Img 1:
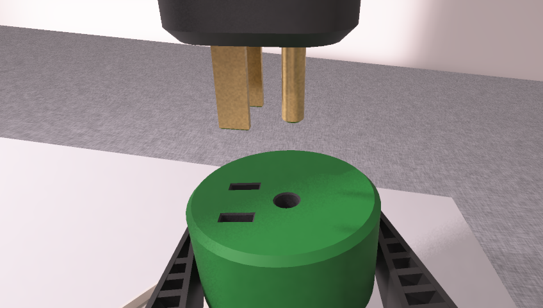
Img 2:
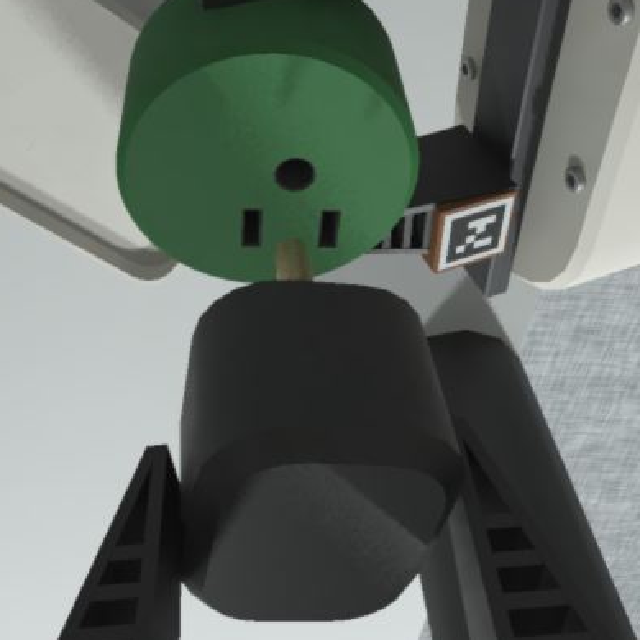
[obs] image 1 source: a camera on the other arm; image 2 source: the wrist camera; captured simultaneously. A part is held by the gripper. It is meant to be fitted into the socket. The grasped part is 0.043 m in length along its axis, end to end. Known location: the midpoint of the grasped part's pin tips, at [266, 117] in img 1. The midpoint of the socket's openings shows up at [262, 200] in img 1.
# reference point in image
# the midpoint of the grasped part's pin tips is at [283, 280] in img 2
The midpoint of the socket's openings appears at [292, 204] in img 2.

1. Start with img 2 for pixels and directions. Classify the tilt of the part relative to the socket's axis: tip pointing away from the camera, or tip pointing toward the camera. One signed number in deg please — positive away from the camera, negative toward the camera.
3
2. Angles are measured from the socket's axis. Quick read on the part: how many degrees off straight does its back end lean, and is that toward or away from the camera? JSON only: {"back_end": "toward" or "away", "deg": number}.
{"back_end": "toward", "deg": 3}
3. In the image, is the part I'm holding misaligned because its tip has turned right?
No
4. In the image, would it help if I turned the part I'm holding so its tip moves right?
Yes
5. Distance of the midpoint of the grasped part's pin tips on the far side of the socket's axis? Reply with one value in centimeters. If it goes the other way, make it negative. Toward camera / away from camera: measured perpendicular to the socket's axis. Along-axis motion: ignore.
-0.3
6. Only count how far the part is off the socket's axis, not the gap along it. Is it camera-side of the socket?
Yes.
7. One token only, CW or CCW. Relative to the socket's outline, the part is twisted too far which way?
CW
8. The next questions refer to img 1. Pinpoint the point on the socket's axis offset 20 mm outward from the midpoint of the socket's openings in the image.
[254, 122]
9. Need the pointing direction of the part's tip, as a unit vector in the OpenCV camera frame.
[0.02, 0.87, 0.49]
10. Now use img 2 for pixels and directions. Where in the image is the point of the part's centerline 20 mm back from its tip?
[297, 386]
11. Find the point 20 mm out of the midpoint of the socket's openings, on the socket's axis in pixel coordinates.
[300, 293]
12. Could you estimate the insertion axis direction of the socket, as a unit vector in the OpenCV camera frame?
[-0.05, -0.71, 0.70]
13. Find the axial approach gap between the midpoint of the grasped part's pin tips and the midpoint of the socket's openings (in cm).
2.0 cm
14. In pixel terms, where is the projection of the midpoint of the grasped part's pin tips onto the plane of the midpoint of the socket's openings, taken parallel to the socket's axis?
[277, 192]
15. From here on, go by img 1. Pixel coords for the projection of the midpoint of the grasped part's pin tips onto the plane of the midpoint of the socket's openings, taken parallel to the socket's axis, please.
[272, 194]
